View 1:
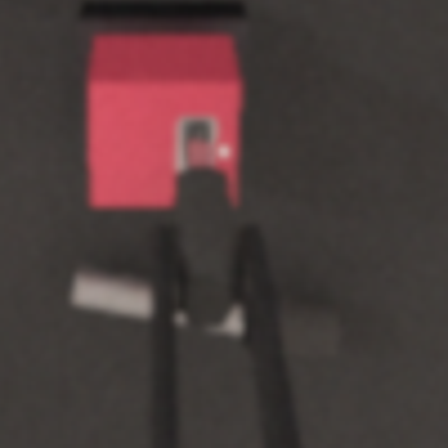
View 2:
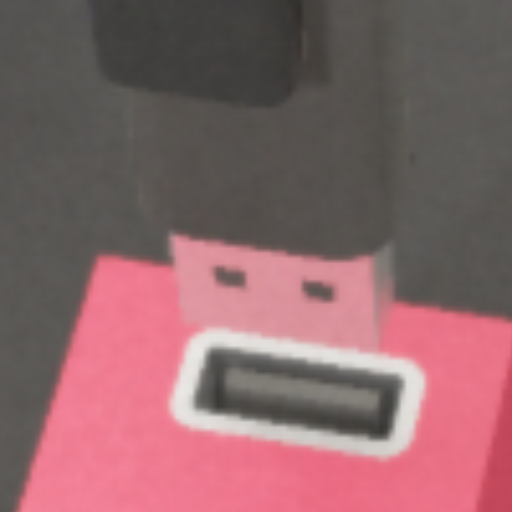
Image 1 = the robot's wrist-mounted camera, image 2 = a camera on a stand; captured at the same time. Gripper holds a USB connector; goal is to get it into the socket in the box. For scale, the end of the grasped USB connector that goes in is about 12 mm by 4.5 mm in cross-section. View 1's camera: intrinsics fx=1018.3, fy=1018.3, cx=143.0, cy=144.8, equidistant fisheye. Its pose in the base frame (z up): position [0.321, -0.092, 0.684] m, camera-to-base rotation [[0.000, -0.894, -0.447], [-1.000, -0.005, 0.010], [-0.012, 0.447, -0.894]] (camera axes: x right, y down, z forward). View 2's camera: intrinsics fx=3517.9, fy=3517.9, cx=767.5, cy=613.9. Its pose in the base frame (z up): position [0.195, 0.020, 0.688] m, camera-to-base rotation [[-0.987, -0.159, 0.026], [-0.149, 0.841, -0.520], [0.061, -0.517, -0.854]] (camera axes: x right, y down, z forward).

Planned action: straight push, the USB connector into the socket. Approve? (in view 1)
Yes. It's lined up and straight, so push it straight in.
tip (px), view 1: (198, 170)
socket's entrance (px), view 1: (196, 150)
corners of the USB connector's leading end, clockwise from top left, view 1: (187, 141), (211, 141), (209, 198), (186, 198)
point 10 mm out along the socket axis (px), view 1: (198, 175)
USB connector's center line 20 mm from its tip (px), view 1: (202, 225)
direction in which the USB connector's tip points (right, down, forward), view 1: [0.01, -0.44, 0.90]
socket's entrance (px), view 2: (298, 393)
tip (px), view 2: (288, 311)
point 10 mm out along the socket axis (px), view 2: (289, 297)
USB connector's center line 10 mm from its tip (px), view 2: (278, 208)
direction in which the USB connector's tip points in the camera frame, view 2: [-0.06, 0.52, 0.85]
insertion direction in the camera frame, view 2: [-0.06, 0.52, 0.85]
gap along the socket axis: 8 mm
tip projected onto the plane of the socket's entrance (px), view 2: (296, 391)
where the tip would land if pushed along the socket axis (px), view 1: (197, 150)
